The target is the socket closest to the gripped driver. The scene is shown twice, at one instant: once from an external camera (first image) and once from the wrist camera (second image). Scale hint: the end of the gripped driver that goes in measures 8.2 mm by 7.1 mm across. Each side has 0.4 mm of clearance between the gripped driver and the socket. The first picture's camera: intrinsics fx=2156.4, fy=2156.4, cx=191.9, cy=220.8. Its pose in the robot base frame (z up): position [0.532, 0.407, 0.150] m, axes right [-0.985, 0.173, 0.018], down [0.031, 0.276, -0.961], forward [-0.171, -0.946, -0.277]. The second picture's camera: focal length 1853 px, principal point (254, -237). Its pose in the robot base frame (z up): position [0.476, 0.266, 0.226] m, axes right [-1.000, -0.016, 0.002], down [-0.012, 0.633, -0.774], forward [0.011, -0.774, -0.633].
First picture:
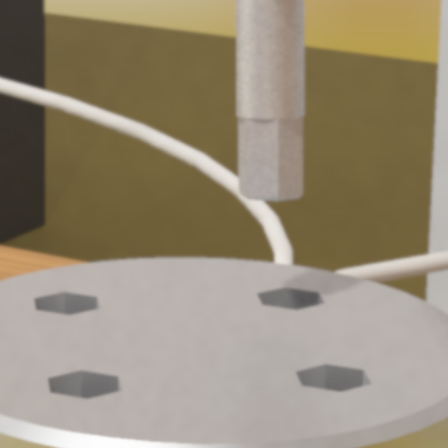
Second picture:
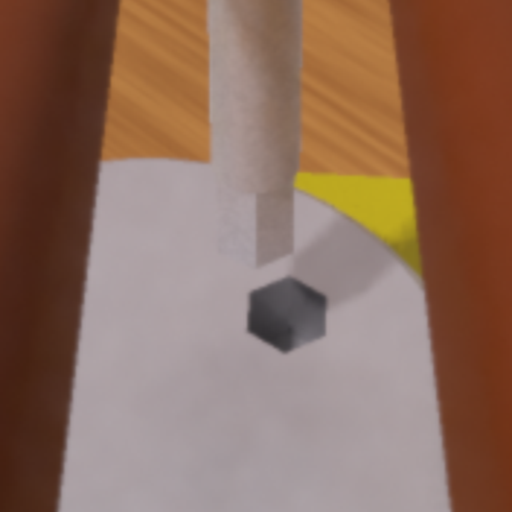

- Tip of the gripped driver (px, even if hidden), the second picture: (255, 240)
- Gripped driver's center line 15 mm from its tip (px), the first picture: (270, 74)

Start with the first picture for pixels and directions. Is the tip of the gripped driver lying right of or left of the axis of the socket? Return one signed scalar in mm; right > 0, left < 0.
-2.8

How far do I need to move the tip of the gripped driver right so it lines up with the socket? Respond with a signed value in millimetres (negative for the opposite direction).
2.8
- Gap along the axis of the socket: 13.5 mm
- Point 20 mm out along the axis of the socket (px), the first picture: (295, 142)
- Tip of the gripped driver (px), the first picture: (270, 197)
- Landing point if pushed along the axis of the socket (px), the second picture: (255, 324)
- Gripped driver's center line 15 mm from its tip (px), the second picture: (255, 120)
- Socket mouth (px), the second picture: (287, 313)
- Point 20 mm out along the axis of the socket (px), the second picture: (289, 186)

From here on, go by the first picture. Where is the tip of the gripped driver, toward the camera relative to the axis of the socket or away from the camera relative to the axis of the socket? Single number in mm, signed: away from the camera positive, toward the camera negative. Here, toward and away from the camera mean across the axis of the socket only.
-1.9

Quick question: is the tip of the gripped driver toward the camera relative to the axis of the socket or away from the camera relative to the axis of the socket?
Toward

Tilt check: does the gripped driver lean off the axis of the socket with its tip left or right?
Right

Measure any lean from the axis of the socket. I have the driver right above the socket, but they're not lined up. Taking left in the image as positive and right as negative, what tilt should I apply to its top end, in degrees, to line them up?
-2.0°
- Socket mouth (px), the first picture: (290, 298)

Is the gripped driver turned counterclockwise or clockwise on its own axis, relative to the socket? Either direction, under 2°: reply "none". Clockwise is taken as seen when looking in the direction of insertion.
Counterclockwise

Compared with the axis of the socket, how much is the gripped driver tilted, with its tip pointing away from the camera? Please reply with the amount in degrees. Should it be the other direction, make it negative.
-7.6

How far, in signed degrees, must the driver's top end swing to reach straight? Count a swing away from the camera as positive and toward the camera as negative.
-7.6°
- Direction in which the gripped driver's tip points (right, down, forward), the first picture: [0.01, 0.99, 0.15]
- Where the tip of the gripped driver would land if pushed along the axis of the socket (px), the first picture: (267, 302)

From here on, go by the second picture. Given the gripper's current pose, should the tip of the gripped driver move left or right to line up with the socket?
Right

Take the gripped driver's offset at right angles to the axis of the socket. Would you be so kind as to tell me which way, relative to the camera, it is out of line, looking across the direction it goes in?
Toward the camera
